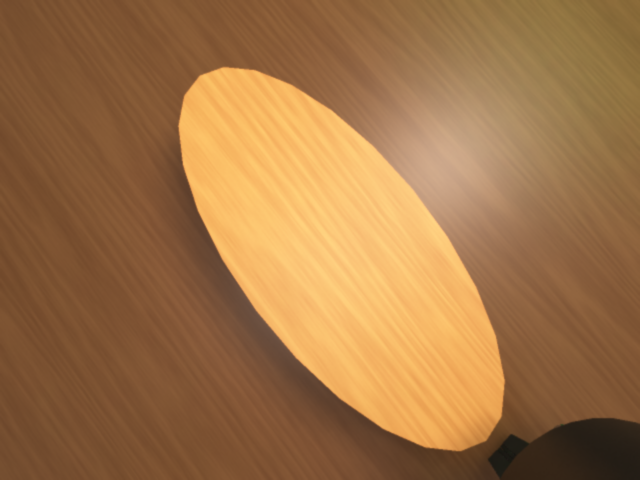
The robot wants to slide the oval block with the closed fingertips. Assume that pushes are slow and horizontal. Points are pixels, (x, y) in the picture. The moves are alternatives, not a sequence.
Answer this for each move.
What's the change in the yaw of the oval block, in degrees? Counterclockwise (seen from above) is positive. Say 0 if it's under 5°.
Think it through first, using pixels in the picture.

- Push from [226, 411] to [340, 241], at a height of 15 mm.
Center of mass: [334, 251]
The line of the push goes through the center of mass.
That leaves almost no lever to turn it.
Answer: 0

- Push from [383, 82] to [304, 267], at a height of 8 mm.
Center of mass: [334, 251]
Looking along the push, its line passes 11 mm right of the center of mass.
Pushing on the right turns it counterclockwise.
Answer: 26

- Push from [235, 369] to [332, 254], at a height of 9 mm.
Center of mass: [334, 251]
The line of the push goes through the center of mass.
That leaves almost no lever to turn it.
Answer: 0

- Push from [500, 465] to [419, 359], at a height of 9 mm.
Center of mass: [334, 251]
Looking along the push, its line passes 2 mm right of the center of mass.
That leaves almost no lever to turn it.
Answer: 0
